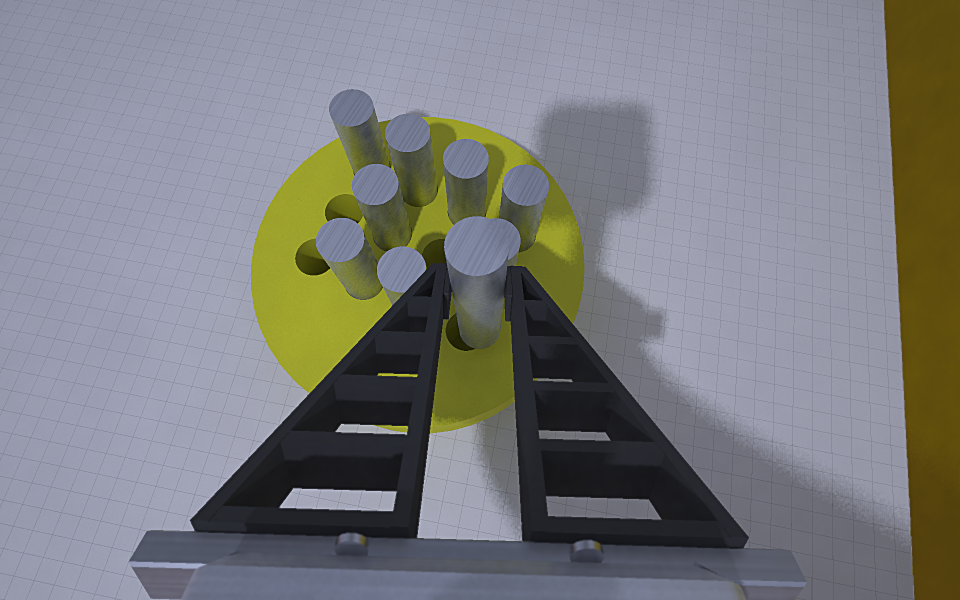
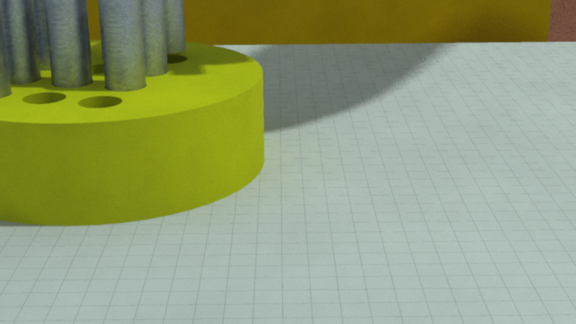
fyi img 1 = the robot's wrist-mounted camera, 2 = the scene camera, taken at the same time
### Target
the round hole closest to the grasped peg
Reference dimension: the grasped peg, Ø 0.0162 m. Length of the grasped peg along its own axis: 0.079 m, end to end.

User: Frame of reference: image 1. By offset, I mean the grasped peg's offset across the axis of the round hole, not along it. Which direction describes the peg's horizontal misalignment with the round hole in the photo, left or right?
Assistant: Right
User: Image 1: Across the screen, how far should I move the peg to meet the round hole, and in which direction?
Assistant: 5.3 mm to the left
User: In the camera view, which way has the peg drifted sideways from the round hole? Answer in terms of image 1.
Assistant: To the right
